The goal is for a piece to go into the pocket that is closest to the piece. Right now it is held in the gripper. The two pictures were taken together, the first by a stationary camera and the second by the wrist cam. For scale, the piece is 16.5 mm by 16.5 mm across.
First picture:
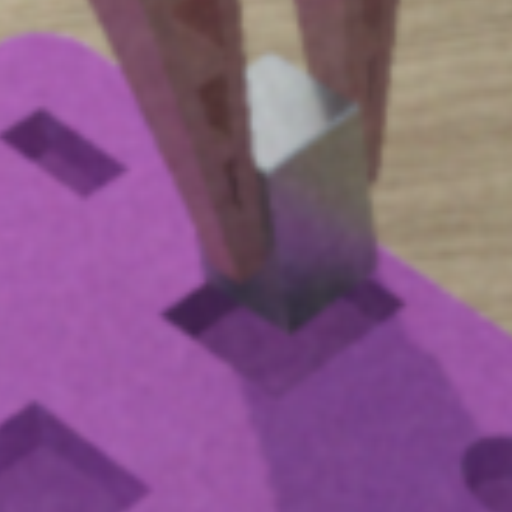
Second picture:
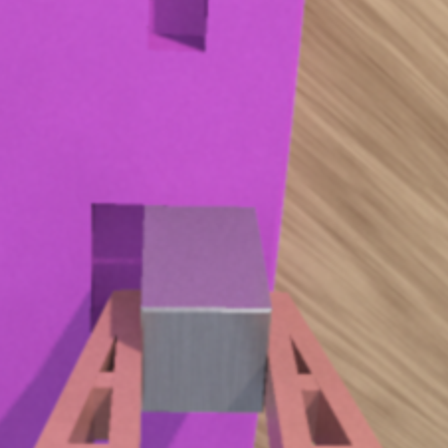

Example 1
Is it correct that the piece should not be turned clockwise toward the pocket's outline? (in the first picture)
No
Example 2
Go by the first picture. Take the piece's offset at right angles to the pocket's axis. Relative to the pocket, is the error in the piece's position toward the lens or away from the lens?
Away from the lens
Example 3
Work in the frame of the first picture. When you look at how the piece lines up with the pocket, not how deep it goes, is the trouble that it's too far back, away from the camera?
Yes
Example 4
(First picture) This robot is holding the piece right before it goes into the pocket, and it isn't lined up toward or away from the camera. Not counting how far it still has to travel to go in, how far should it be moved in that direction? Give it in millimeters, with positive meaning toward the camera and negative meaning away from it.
+5.9 mm
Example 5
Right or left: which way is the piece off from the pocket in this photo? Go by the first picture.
It's off to the right.
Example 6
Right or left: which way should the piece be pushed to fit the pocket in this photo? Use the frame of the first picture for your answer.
It should be pushed to the left.
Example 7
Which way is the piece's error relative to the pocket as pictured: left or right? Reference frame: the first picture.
Right
